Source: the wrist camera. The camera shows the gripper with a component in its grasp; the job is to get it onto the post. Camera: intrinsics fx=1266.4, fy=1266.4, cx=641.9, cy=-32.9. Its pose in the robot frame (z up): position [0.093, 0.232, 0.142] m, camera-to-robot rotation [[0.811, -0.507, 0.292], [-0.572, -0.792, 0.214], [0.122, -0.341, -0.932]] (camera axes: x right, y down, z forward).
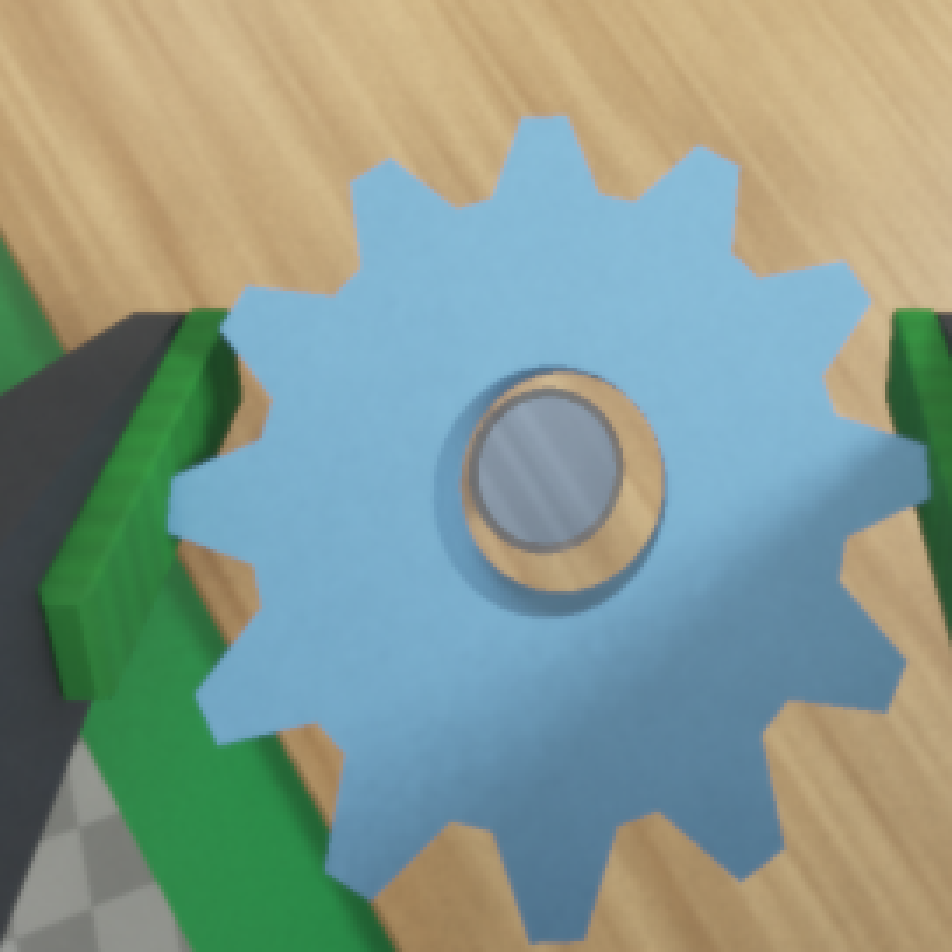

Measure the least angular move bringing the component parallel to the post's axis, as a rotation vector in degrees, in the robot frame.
[4, 6, 0]
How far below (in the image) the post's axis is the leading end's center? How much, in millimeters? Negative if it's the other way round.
0
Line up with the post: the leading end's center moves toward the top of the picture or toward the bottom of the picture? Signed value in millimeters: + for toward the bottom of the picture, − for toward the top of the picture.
0
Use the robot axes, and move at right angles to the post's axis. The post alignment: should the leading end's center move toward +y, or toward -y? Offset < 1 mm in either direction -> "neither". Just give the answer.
neither
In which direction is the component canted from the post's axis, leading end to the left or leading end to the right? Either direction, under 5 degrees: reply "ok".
Right
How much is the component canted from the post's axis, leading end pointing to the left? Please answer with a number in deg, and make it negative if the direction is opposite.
-7
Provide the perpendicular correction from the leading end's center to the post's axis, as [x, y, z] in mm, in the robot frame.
[0.0, 0.2, 0.0]
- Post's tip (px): (547, 469)
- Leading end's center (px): (562, 479)
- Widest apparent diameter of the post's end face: 147 px
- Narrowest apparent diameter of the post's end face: 135 px
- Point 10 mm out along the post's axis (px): (557, 474)
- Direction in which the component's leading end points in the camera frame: [0.00, 0.34, 0.94]
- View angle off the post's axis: 3 degrees
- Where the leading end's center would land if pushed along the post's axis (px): (548, 471)
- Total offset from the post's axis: 0 mm
